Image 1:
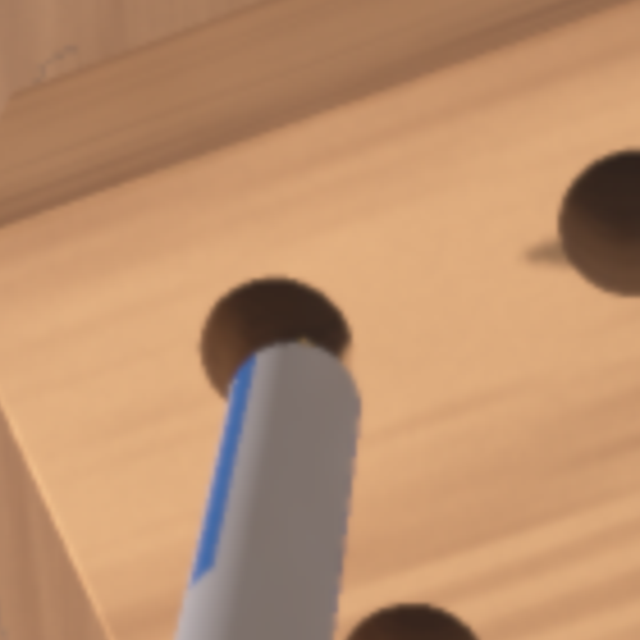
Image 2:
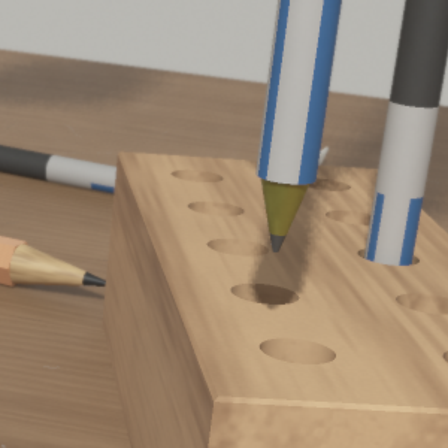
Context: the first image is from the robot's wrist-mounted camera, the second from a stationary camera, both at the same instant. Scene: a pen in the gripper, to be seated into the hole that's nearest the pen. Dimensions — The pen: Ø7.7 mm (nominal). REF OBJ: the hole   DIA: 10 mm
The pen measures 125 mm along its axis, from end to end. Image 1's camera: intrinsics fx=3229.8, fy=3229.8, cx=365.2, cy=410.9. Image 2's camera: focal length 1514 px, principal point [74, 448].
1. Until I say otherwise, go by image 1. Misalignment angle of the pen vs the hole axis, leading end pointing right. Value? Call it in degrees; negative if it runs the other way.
0.0

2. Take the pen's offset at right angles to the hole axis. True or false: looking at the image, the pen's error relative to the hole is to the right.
True

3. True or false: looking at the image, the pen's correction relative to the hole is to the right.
False

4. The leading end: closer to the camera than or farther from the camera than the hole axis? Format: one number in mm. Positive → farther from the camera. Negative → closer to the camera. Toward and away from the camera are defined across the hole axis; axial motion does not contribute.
-5
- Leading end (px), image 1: [305, 344]
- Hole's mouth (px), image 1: [276, 349]
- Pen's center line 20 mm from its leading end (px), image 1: [282, 475]
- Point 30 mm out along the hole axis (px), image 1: [239, 542]
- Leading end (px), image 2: [275, 251]
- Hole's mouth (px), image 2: [297, 351]
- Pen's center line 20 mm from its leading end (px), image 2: [296, 96]
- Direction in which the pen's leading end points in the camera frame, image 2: [-0.08, 0.92, 0.39]
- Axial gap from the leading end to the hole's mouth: 12 mm
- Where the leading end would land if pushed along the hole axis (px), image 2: [263, 338]
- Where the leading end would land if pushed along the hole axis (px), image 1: [316, 276]

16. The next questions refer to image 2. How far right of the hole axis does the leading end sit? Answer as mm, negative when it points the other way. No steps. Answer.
-5
